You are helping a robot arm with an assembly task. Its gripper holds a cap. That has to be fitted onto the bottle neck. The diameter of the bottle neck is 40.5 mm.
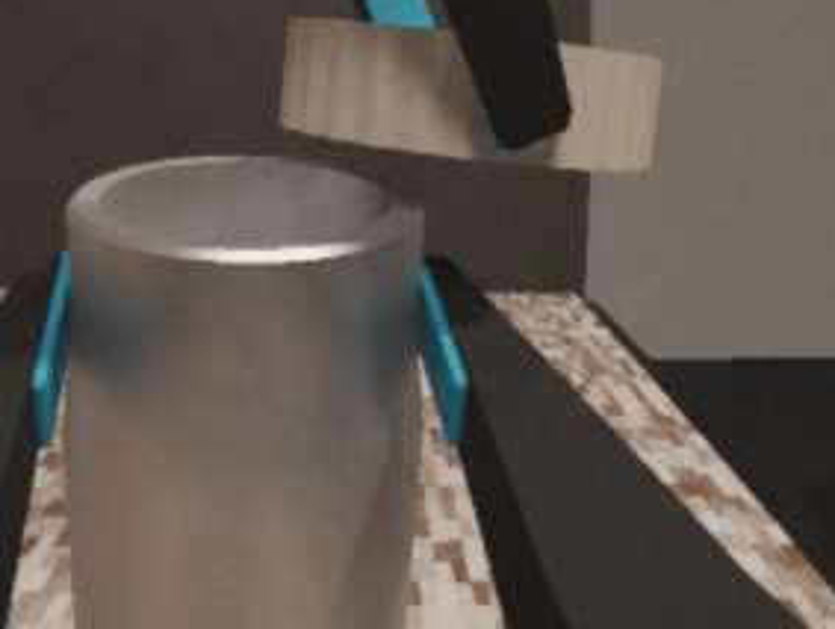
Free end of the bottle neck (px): (245, 196)
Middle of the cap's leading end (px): (465, 142)
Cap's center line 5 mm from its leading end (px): (469, 102)
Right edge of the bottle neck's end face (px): (416, 203)
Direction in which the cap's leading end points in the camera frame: [-0.08, 0.98, 0.20]
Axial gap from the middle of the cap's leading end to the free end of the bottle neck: 3.7 mm
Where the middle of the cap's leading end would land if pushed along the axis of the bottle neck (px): (463, 171)
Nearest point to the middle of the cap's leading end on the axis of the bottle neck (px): (245, 164)

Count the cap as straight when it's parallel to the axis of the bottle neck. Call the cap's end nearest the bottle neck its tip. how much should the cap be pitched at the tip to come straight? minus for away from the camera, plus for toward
-8°

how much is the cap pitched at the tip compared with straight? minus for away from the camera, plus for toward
+8°

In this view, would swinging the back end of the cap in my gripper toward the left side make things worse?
No

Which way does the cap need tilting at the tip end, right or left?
Right

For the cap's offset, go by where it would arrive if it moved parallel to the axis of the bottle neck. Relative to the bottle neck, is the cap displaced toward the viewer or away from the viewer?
Away from the viewer

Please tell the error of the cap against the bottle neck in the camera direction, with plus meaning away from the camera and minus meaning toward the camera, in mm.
+15.8 mm
